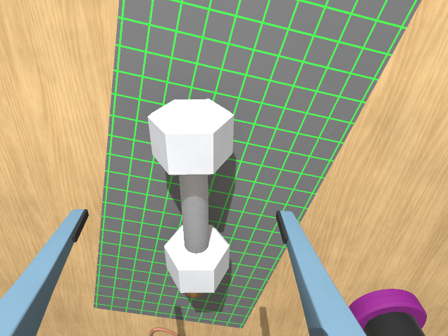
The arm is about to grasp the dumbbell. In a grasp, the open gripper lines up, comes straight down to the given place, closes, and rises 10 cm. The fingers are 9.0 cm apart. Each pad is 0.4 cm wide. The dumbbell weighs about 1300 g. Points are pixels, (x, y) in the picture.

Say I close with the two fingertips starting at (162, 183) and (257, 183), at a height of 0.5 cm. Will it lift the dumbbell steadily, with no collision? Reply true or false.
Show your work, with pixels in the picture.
Way in: clear.
The fingers overlap it by 3.5 cm from their tips.
Width at the pads: 2.0 cm
Once gripped, the pads press on it head-on.
Weight: about 1300 g
Center of mass: (194, 204), 0.5 cm horizontally from the middle of where it's gripped
The pads can hold that.
Answer: true
